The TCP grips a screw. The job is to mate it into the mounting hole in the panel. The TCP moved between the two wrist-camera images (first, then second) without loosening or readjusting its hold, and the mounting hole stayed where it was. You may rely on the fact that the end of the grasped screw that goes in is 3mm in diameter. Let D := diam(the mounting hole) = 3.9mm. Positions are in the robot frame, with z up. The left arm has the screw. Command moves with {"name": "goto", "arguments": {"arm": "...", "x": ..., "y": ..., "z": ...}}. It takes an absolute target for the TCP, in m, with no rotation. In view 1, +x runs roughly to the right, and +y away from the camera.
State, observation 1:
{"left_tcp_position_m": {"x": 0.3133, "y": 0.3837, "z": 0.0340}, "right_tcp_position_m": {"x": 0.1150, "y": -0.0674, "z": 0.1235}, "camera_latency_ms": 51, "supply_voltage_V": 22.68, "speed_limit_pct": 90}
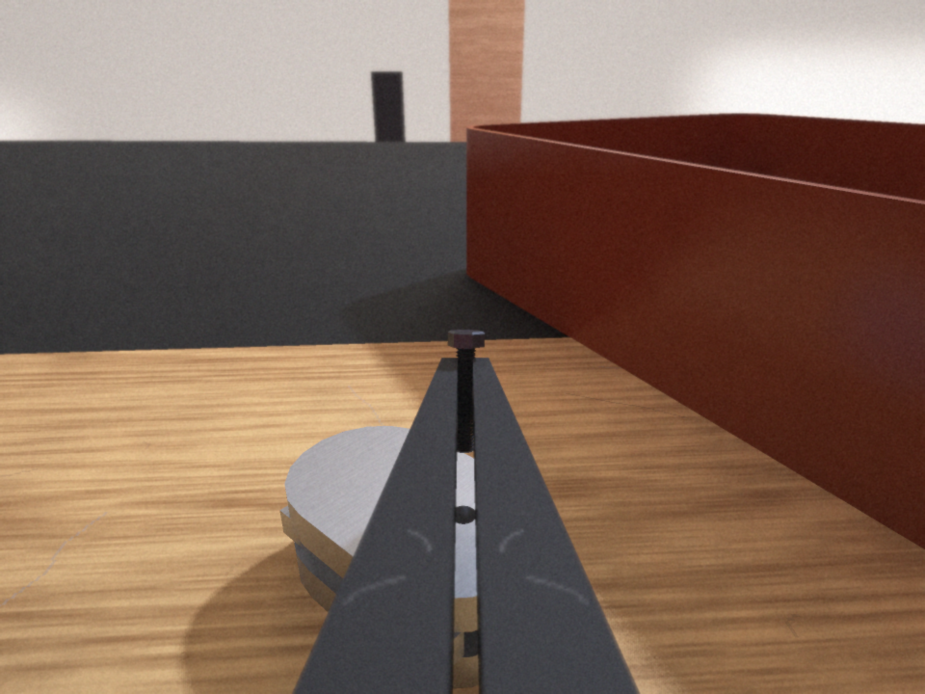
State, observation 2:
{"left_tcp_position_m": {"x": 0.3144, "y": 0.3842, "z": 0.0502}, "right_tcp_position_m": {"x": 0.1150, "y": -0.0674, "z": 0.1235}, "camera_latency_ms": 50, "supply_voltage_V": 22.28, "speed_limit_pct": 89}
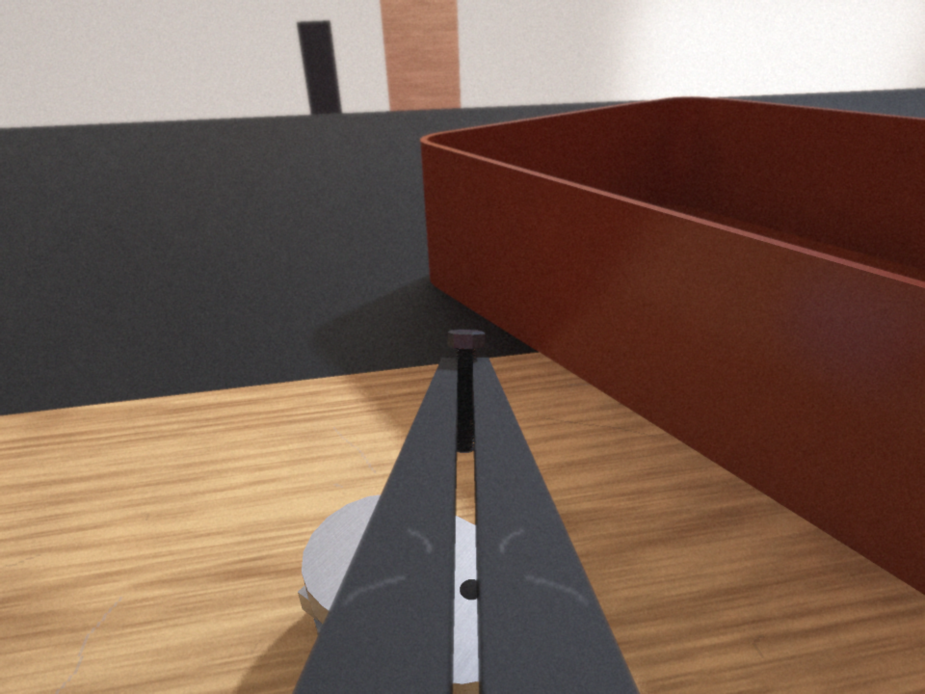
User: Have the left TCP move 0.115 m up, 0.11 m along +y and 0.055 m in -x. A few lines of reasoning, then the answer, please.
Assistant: Now at {"x": 0.3144, "y": 0.3842, "z": 0.0502}
Move by {"x": -0.0550, "y": 0.1100, "z": 0.1150}
x: 0.3144 - 0.0550 = 0.2594
y: 0.3842 + 0.1100 = 0.4942
z: 0.0502 + 0.1150 = 0.1652
Answer: {"name": "goto", "arguments": {"arm": "left", "x": 0.2594, "y": 0.4942, "z": 0.1652}}
